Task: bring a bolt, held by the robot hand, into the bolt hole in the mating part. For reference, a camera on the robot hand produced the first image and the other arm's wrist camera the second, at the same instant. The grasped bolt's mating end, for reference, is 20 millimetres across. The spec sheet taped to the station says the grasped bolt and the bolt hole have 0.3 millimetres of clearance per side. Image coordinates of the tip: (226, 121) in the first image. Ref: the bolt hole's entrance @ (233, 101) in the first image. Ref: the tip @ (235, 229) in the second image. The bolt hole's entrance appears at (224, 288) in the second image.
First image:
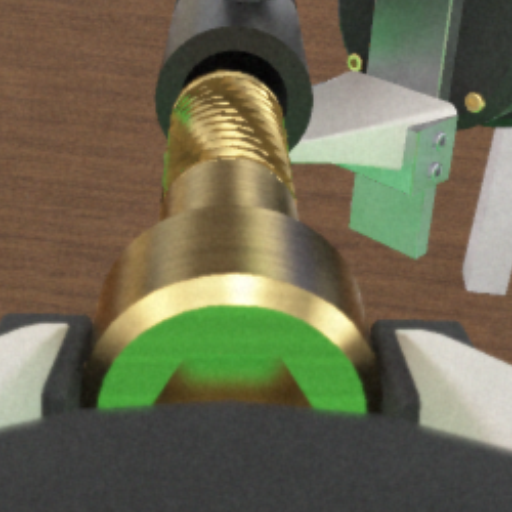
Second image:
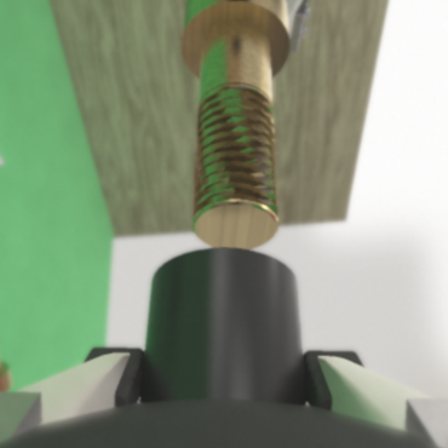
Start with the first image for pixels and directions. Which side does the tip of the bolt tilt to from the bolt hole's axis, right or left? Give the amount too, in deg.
1.2° left

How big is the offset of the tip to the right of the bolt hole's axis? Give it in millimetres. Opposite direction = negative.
-1.2

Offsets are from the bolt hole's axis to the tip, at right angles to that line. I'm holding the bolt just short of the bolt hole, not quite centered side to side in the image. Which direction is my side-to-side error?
Leftward.

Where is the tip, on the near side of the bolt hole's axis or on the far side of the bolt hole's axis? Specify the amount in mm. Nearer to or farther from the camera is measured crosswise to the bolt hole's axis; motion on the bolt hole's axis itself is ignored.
2.3 mm to the near side

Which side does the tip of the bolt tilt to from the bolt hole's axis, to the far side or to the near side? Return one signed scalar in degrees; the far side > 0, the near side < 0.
0.0
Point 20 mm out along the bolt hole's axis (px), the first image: (233, 143)
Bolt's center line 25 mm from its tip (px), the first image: (227, 184)
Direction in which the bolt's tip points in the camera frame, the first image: [0.00, -0.36, 0.93]
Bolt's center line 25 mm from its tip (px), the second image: (235, 146)
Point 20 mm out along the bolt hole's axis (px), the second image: (225, 210)
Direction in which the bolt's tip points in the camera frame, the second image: [-0.02, 0.81, -0.58]
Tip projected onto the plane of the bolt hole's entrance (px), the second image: (235, 291)
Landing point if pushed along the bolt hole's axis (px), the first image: (228, 90)

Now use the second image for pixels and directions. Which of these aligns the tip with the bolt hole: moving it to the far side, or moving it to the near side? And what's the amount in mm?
1.3 mm to the near side

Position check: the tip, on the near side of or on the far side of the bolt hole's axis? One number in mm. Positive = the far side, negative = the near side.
+1.3
